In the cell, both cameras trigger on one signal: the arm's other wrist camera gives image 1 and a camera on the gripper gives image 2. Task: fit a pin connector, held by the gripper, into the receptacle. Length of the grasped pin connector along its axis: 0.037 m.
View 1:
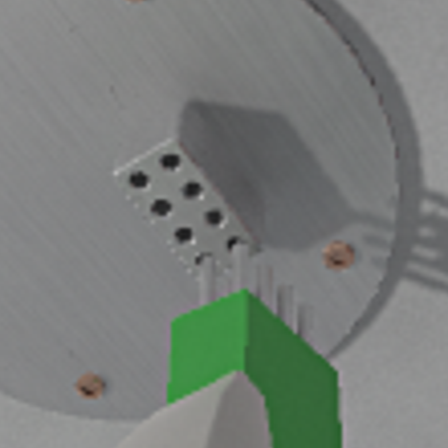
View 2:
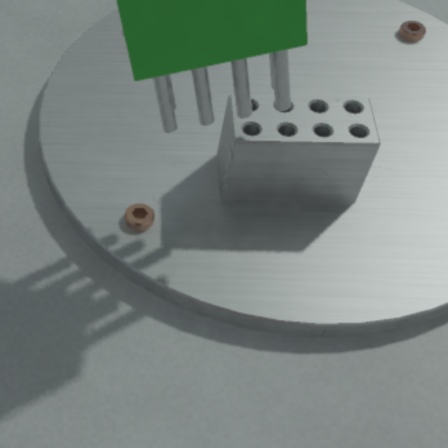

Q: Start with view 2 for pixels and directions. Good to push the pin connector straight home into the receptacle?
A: Not yet. Tilt the pin connector's tail end 16 deg right and 4 deg closer to the camera, pivoting on its tip. Move the pin connector 11 mm right and 6 mm farther from the camera. Then slide it straight in.
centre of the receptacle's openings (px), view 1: (188, 214)
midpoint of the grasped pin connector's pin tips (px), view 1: (257, 284)
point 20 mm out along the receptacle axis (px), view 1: (173, 302)
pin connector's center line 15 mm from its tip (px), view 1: (257, 379)
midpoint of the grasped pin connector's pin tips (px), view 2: (224, 107)
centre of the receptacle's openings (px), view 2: (303, 117)
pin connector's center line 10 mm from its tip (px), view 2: (215, 40)
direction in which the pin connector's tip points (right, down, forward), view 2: [0.26, 0.63, 0.73]
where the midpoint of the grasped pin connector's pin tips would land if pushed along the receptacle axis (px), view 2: (219, 130)
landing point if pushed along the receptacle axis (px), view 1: (258, 267)
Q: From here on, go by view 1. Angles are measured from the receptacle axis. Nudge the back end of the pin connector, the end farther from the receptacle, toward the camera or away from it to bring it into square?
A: Toward the camera
